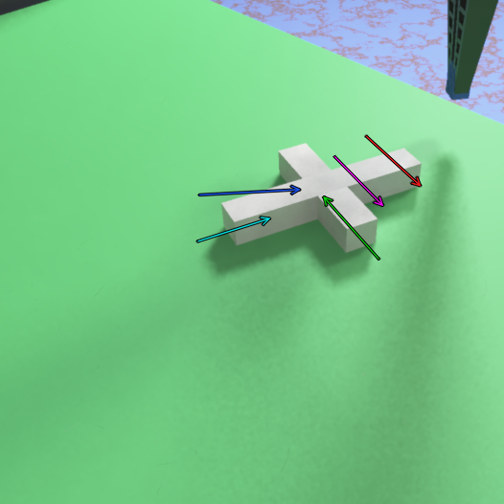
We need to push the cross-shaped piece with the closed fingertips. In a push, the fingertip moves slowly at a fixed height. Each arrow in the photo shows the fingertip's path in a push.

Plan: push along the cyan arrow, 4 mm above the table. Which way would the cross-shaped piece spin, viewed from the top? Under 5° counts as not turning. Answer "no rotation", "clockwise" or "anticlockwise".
no rotation
